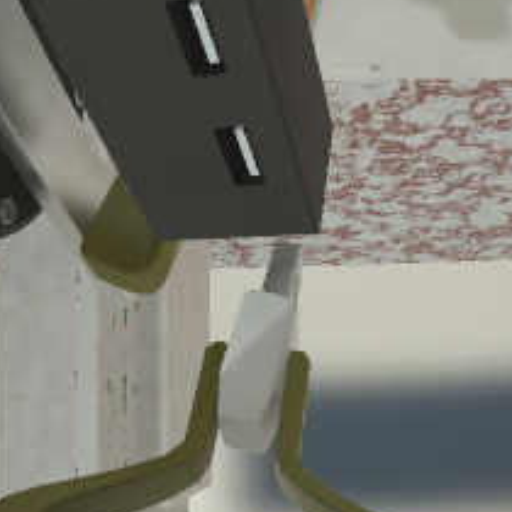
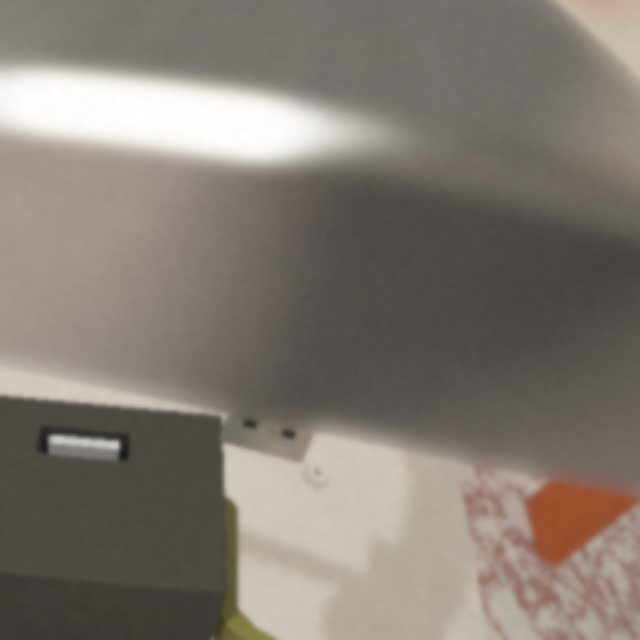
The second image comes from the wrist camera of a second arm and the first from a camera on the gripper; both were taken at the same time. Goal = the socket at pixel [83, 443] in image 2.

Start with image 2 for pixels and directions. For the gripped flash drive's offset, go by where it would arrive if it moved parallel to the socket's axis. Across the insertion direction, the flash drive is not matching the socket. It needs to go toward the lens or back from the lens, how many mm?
Toward the lens, 4 mm.

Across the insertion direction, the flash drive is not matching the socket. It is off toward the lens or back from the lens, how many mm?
Back from the lens, 4 mm.

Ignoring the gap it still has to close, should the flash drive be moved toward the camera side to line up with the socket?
Yes

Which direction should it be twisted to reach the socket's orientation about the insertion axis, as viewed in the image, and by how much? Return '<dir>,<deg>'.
counterclockwise,13

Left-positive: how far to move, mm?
25 mm

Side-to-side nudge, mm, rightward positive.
-25 mm

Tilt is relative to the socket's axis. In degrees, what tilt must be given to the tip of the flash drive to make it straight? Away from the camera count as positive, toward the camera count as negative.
-6°
